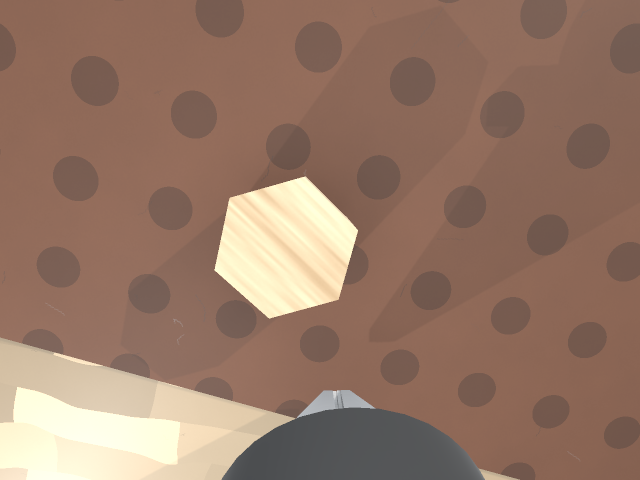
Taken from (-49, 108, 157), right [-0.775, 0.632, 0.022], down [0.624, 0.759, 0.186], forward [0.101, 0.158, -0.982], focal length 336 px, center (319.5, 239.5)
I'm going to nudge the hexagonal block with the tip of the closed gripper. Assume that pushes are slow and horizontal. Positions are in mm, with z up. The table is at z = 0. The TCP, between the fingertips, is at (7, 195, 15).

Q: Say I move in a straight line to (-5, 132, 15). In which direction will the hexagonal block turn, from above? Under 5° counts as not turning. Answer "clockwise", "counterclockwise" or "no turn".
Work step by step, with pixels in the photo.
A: The push goes from (336, 395) to (269, 282).
In the photo, it goes mostly up.
The center of mass is at (289, 241).
The push's line passes left of the center of mass.
Pushing up, left of the center of mass, turns it clockwise.
Answer: clockwise

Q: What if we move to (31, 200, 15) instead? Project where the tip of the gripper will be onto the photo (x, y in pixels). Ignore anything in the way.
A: (305, 431)

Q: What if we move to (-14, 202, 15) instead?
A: (382, 379)

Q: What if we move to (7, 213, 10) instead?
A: (358, 414)
